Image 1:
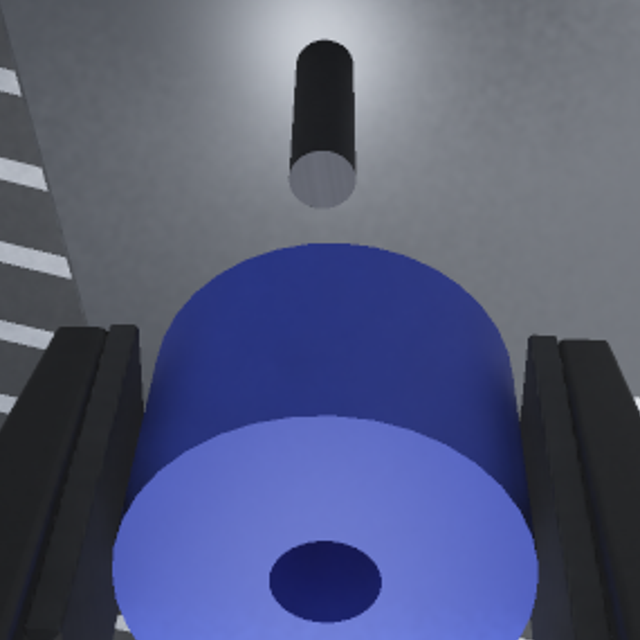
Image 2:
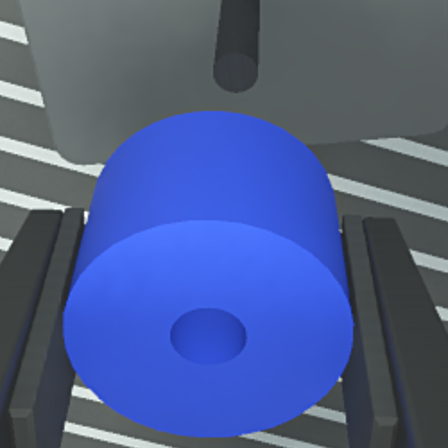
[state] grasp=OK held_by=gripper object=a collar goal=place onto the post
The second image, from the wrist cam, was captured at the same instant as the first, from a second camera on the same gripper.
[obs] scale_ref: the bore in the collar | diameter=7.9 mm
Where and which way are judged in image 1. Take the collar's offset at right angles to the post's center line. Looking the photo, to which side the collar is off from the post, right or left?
Right

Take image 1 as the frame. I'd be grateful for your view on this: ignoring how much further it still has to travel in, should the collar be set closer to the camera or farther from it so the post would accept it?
farther
